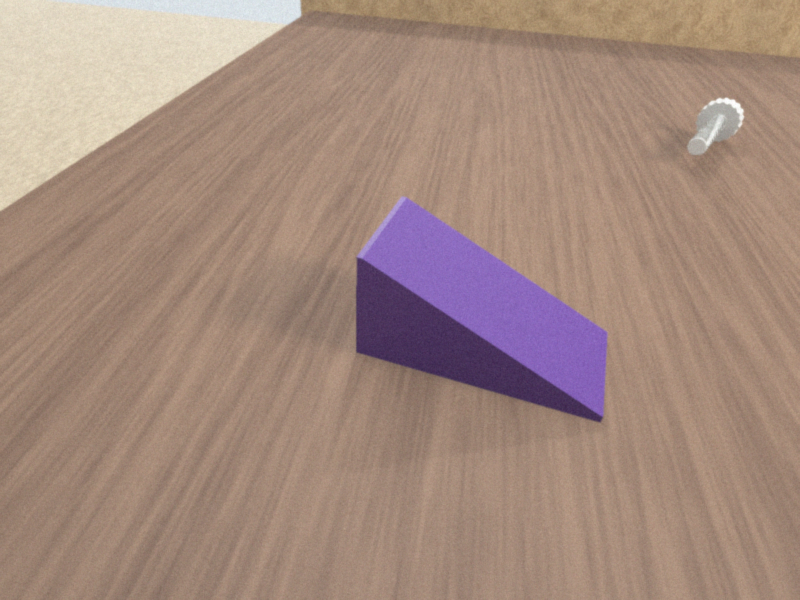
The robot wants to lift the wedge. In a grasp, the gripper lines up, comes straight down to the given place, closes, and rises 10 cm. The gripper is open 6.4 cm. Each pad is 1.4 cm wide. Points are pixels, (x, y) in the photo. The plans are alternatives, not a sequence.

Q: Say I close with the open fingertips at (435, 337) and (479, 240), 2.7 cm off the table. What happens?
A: It's held firmly, and lifts cleanly.

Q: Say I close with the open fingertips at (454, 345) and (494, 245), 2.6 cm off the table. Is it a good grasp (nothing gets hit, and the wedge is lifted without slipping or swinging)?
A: Yes.

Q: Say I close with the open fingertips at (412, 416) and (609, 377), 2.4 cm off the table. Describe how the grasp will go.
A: The fingers miss it, and close on air.

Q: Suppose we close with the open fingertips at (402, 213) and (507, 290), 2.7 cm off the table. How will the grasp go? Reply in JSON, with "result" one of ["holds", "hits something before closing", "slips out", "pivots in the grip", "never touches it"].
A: {"result": "slips out"}

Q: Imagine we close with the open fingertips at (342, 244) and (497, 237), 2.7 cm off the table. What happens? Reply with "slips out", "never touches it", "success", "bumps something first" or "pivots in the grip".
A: slips out

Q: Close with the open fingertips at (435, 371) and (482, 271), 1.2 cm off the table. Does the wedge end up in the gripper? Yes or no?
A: Yes

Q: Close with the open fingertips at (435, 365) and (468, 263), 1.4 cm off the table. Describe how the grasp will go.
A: It's held firmly, and lifts cleanly.

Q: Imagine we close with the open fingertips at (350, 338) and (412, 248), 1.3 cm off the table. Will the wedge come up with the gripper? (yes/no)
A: yes
